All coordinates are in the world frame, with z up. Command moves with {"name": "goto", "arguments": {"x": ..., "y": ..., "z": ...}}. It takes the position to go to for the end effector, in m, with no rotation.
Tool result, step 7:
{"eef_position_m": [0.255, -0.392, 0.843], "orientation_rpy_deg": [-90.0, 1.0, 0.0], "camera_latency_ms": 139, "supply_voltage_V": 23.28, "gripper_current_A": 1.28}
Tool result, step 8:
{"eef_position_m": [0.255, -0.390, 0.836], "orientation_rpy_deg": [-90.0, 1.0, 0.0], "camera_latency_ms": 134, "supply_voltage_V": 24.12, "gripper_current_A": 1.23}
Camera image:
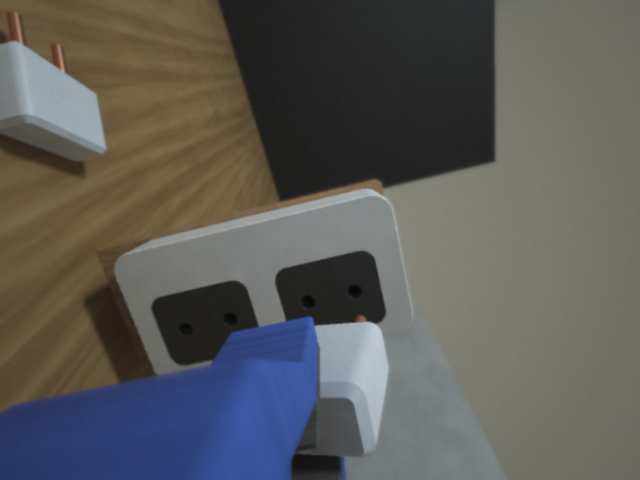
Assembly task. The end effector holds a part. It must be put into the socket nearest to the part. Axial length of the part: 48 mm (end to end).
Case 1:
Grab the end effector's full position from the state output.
[0.255, -0.390, 0.836]
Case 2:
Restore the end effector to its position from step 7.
{"name": "goto", "arguments": {"x": 0.255, "y": -0.392, "z": 0.843}}
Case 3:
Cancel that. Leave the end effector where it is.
{"name": "goto", "arguments": {"x": 0.255, "y": -0.390, "z": 0.836}}
